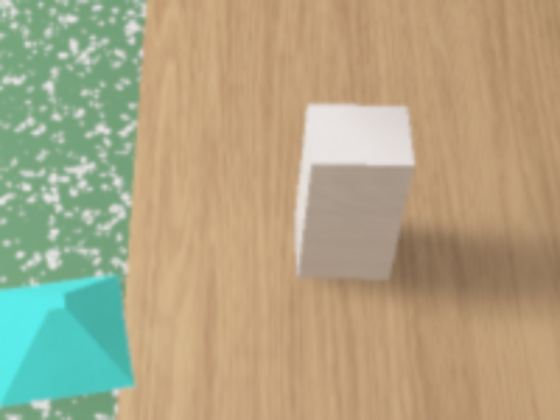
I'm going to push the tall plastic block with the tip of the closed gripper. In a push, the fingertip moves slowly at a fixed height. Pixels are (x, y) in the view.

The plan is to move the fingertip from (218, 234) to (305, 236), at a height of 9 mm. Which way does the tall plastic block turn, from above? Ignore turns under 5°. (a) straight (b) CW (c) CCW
a
